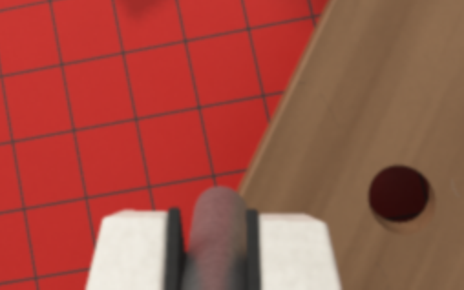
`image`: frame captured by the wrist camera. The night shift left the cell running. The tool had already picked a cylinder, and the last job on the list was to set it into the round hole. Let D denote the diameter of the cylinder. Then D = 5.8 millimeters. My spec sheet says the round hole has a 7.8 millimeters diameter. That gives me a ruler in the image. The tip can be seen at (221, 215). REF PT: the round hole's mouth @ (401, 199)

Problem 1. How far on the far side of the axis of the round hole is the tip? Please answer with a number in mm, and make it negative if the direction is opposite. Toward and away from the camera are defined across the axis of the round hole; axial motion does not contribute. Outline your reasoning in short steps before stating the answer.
Tip at (221, 215), round hole at (401, 199)
Gap along the axis ≈ 15.1 mm
Pushed straight in, it lands at (225, 167)
Its miss has a component of 57.8 px toward the camera
Scale that way ≈ 8.9 px/mm
Offset = 57.8 / 8.9 = 6.5 mm
=> -6.5
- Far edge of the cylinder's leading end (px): (227, 245)
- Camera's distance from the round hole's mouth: 11.8 cm
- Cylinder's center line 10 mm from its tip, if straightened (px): (218, 257)
